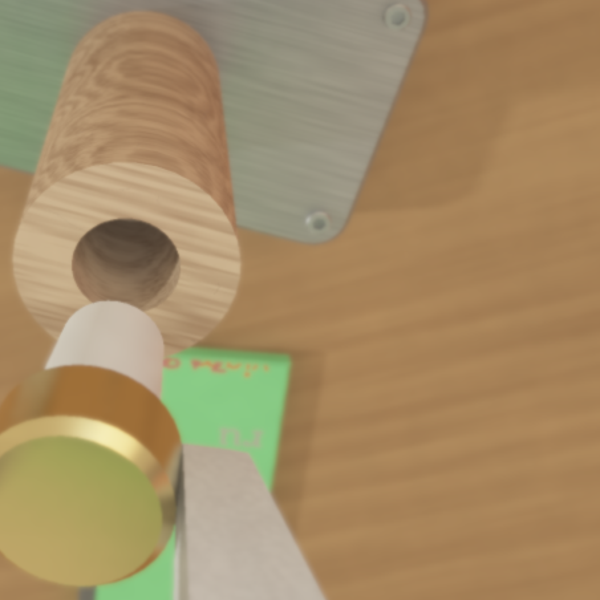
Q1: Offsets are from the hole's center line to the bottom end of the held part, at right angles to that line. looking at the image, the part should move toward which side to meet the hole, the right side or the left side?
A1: the right side

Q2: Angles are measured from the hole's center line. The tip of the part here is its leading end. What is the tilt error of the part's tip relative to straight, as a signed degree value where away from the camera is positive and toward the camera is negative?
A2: +2.4°

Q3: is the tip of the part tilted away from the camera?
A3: yes

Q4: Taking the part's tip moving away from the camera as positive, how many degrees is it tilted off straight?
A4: 2.4°

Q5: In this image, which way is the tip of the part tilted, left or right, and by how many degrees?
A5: Right, 4.5 degrees

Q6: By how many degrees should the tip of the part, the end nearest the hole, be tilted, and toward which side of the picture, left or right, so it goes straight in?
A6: 4.5° to the left
